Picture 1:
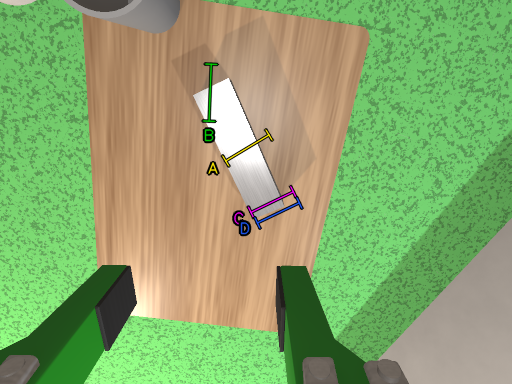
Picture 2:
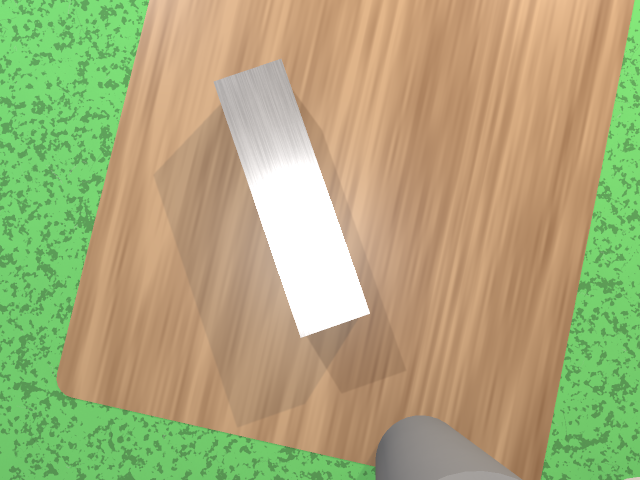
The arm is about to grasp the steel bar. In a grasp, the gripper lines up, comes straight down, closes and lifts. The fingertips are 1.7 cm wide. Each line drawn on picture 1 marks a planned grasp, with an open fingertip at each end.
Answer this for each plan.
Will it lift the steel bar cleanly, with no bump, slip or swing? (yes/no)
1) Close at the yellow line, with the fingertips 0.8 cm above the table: yes
